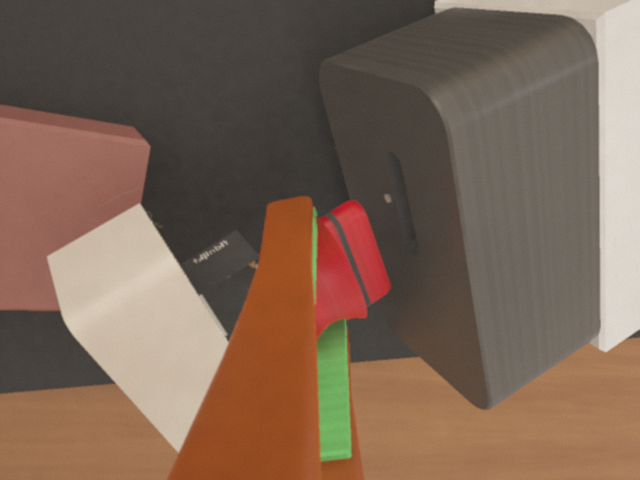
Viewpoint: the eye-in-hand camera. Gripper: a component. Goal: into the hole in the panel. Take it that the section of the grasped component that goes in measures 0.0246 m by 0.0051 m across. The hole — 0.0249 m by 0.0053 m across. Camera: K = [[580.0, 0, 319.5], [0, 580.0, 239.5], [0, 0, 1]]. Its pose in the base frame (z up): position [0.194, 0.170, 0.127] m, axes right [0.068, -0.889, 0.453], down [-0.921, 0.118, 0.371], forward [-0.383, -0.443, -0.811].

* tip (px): (372, 246)
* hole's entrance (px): (403, 206)
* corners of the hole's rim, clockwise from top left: (384, 149), (399, 156), (420, 258), (406, 248)
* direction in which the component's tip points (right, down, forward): [0.82, -0.53, 0.22]
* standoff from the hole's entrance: 10.5 mm
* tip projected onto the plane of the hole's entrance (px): (415, 223)

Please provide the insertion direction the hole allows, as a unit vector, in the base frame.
[0.36, -0.93, 0.00]

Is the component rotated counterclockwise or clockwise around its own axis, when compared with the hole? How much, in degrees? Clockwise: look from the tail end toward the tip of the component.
clockwise, 5°

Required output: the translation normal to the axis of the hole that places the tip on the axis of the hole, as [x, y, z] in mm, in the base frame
[2.9, 1.1, -3.3]

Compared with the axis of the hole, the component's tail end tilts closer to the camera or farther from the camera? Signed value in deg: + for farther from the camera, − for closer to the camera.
4

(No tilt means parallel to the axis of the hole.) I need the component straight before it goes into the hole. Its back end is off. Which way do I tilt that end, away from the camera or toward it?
Toward the camera.

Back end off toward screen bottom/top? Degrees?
Toward screen bottom, 5°

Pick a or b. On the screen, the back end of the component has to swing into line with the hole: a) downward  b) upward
b

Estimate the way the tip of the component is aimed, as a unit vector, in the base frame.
[0.46, -0.89, 0.00]

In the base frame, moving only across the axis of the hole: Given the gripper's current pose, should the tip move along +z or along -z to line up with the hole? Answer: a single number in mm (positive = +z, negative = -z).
-3.3
